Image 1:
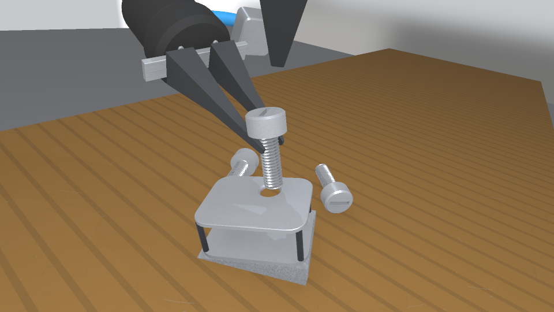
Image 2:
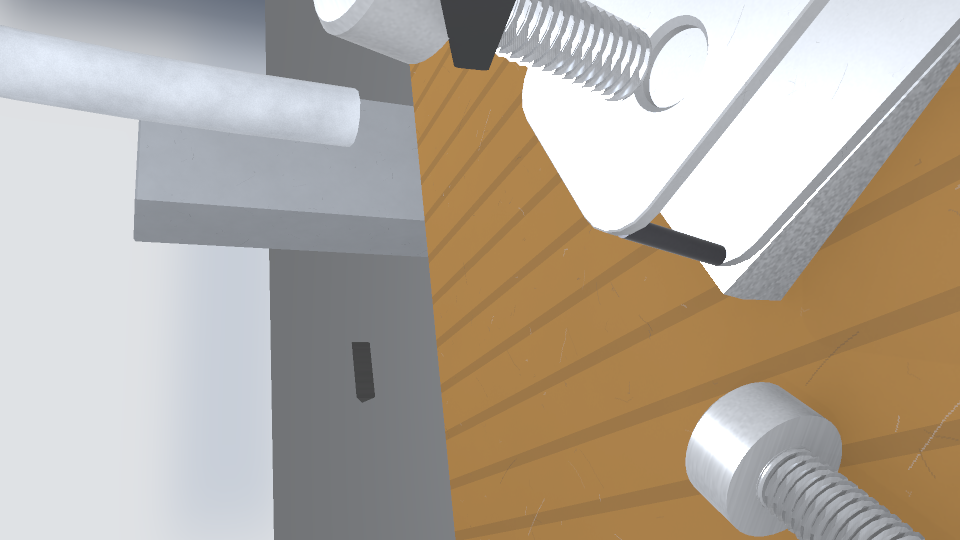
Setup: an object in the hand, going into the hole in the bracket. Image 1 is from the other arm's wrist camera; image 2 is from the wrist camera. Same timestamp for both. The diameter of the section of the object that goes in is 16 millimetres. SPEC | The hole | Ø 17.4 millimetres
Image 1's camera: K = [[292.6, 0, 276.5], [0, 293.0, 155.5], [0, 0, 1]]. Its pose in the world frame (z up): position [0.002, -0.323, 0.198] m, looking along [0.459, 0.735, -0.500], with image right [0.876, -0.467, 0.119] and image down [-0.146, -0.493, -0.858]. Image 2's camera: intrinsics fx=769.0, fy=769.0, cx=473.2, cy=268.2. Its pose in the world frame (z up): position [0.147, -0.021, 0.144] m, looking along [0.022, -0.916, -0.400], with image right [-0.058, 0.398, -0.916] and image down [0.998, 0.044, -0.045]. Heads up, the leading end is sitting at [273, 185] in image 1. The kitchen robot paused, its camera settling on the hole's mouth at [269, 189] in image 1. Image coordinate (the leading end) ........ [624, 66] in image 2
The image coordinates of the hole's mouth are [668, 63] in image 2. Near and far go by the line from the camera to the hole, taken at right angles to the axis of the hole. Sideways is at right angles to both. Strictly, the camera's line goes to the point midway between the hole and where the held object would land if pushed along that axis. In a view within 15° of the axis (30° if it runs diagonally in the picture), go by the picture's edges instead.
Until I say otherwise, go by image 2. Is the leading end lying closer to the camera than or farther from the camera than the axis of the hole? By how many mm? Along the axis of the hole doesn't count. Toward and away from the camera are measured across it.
3.8 mm farther
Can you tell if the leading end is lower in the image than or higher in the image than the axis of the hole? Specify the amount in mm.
4.0 mm lower
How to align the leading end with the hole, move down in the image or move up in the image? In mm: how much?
4.0 mm up
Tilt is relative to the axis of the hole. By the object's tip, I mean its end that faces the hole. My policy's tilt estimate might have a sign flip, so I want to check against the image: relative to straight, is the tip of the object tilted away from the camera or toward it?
The tip is tilted away from the camera.
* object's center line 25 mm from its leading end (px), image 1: [270, 157]
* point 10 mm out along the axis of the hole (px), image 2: [633, 47]
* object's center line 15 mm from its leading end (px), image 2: [571, 41]
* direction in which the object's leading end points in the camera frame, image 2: [0.80, 0.17, 0.58]
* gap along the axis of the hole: 6.9 mm
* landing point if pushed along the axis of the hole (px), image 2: [648, 77]
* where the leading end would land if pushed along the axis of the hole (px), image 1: [274, 192]
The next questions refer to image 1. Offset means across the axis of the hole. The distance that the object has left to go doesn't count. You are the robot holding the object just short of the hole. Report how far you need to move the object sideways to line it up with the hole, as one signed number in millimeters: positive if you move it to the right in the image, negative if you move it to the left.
-3.9 mm
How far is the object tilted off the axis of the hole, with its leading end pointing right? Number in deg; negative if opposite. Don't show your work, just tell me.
1
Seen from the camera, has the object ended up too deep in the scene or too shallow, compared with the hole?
Too shallow
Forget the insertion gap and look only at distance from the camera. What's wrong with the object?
Too close to the camera.
